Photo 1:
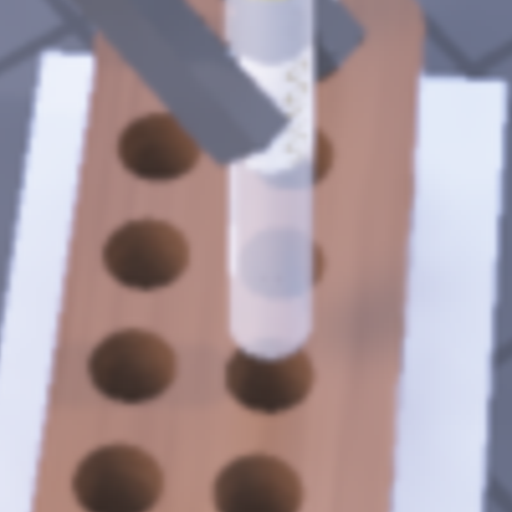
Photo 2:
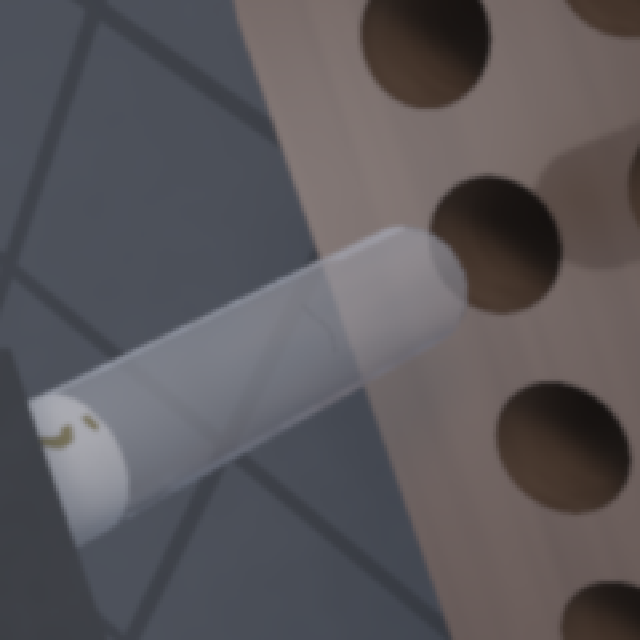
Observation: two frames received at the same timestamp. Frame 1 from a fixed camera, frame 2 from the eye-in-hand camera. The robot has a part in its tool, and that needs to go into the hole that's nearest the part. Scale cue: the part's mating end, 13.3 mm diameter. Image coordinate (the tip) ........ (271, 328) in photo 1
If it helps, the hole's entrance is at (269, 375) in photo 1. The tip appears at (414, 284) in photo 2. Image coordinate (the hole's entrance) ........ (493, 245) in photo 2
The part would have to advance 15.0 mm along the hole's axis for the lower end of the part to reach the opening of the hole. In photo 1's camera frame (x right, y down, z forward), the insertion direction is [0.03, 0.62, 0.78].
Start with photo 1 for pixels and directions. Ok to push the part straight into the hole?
Yes. It's lined up and straight, so slide it straight in.
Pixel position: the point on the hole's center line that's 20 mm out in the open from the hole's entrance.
(269, 311)
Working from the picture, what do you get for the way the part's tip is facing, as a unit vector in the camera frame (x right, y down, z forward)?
[0.03, 0.62, 0.78]
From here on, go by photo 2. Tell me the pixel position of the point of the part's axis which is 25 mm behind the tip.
(273, 358)
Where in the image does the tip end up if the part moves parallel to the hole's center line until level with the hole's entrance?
(490, 244)
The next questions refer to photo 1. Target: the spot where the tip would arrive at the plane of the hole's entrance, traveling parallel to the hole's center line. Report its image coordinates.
(271, 376)
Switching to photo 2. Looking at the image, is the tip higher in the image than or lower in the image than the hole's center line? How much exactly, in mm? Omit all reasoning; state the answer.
0 mm
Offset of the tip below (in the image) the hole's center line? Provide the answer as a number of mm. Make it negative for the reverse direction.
0
